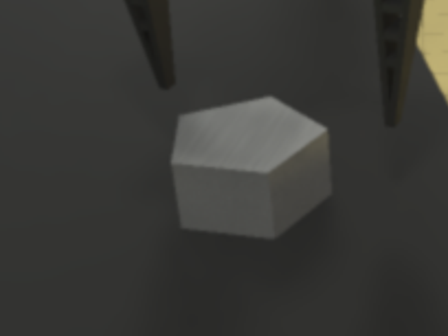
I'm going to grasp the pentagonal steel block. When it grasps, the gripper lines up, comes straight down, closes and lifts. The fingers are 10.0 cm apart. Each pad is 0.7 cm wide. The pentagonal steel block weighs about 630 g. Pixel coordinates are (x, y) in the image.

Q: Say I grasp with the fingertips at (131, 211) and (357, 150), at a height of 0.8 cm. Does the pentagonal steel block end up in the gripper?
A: Yes
